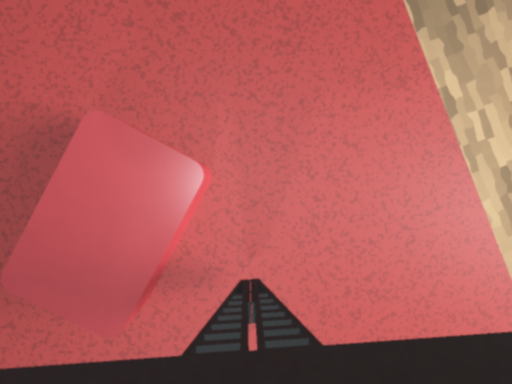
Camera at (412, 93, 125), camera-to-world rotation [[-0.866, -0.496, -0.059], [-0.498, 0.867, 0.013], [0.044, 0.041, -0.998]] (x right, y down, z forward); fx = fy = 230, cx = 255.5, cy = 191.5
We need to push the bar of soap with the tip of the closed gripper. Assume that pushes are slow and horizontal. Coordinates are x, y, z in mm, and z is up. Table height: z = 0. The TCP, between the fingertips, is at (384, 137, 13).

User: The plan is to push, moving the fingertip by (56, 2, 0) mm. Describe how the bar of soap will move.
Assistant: It slides along with almost no turn.
